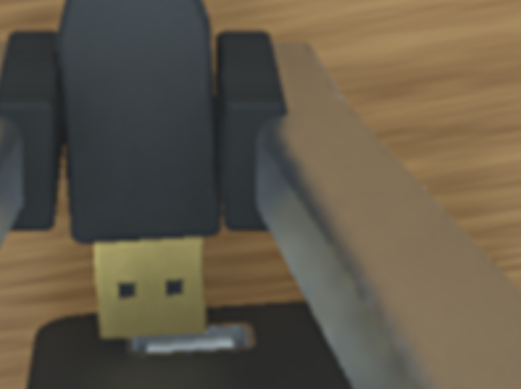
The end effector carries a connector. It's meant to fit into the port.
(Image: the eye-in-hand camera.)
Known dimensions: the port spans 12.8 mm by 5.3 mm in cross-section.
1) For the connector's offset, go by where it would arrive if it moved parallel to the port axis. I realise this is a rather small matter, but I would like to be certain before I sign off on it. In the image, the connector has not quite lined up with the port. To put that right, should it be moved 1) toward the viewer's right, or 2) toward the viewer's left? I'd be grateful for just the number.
1
